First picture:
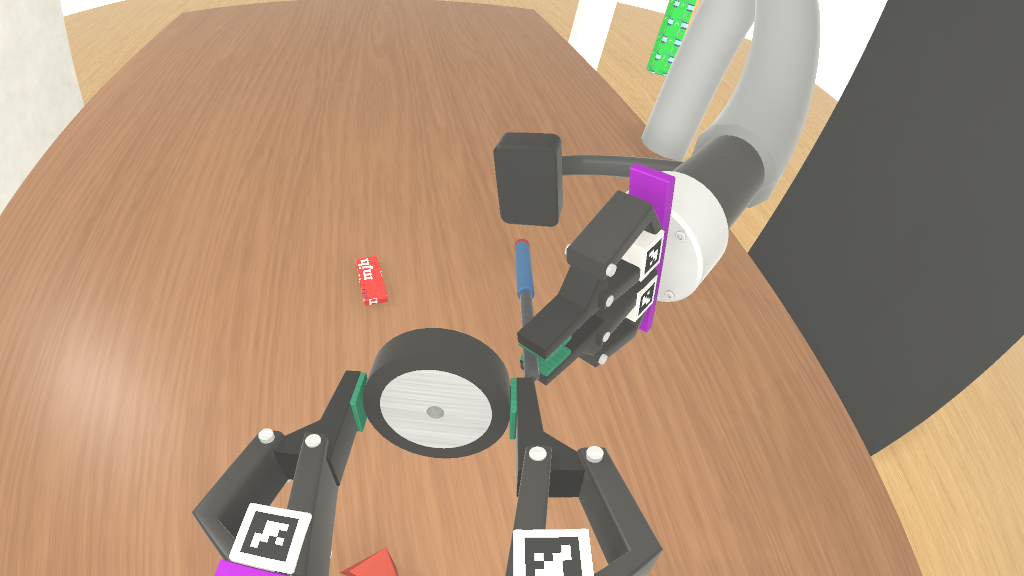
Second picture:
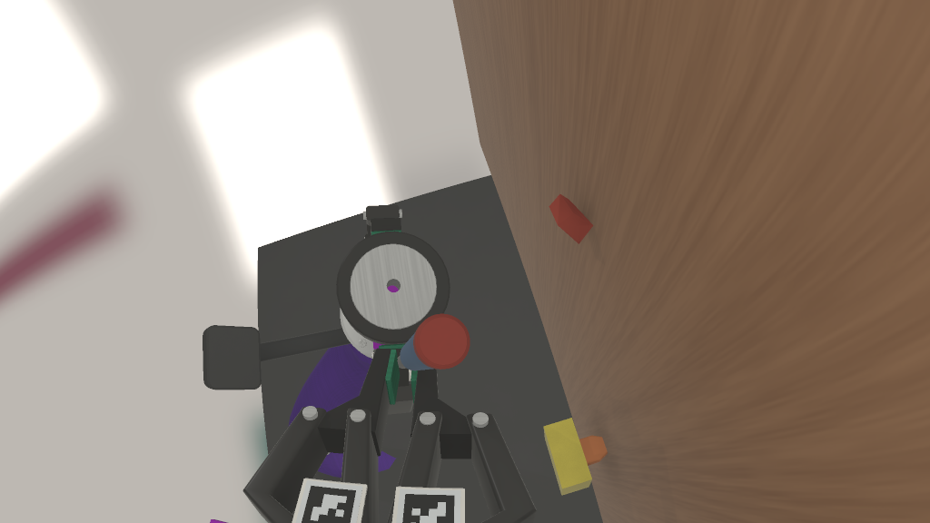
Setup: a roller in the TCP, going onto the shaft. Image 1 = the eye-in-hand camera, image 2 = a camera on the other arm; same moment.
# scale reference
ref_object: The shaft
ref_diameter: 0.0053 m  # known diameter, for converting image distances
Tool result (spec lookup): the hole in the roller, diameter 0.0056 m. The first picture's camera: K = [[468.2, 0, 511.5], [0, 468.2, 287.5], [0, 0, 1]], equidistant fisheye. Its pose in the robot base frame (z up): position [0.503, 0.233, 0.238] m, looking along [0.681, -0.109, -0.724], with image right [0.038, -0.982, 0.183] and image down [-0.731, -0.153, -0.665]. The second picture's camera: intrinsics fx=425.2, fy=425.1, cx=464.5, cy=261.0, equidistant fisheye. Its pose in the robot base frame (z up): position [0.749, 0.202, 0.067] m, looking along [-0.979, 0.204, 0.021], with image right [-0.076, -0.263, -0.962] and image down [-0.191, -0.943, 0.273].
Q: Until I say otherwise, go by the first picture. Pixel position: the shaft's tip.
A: (532, 379)
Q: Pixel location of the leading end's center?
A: (440, 382)
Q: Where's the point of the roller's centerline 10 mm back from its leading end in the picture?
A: (436, 403)
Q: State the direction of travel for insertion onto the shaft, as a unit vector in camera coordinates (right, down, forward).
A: [-0.01, -0.51, 0.86]
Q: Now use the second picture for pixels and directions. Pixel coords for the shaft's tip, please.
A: (402, 361)
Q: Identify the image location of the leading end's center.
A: (393, 285)
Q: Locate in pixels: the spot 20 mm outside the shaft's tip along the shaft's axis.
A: (400, 363)
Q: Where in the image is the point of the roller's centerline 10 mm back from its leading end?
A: (392, 290)
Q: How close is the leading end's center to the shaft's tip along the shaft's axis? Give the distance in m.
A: 0.0037 m
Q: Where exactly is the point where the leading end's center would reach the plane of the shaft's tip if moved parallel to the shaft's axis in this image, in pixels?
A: (393, 283)
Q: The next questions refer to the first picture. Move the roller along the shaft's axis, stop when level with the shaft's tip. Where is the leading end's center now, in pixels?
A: (441, 375)
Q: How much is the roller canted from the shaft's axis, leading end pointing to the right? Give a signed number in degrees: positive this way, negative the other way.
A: 1
